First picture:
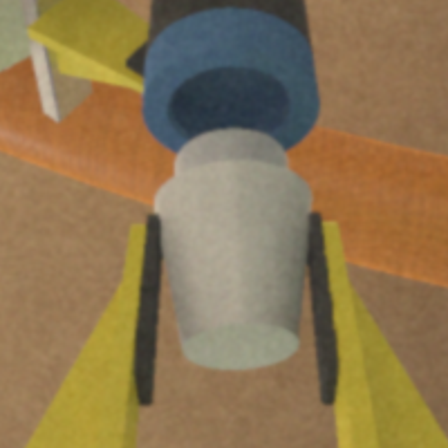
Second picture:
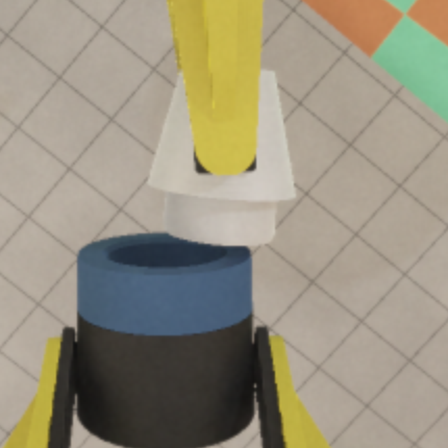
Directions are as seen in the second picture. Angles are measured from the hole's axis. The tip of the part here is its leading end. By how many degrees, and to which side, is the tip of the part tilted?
4.7° to the left

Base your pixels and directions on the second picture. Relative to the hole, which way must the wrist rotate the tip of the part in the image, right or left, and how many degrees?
Right, 4.7 degrees

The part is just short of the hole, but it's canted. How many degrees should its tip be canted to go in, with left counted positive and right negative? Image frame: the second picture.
-4.7°

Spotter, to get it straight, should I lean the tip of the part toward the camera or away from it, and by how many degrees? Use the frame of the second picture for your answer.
Away from the camera, 1.7°

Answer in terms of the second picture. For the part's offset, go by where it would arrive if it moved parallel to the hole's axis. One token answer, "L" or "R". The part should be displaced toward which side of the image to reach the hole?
L

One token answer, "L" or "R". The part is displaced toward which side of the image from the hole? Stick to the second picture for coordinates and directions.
R

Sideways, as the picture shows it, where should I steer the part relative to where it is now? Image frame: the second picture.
Further left
